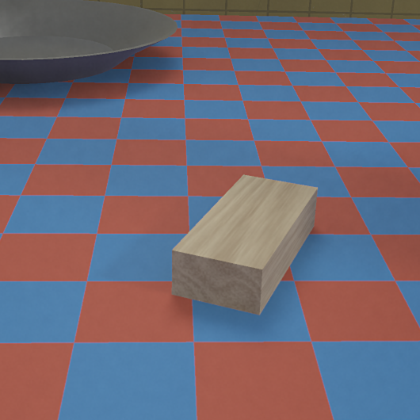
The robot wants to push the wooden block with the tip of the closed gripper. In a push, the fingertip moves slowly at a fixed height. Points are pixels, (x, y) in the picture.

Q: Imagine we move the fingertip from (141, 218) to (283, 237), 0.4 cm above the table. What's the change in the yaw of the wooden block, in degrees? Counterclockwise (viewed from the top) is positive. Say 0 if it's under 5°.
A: -40
